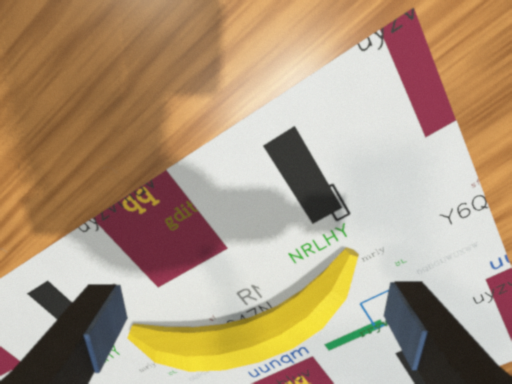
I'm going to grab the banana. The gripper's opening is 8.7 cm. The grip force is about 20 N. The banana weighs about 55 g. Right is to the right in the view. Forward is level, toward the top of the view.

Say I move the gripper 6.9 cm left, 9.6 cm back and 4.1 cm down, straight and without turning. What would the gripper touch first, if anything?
Nothing

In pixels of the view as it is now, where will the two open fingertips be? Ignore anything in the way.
(60, 382) and (210, 381)

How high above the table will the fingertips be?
3.1 cm

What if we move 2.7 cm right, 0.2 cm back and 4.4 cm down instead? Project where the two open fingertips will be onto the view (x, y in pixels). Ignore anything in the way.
(220, 238) and (403, 236)
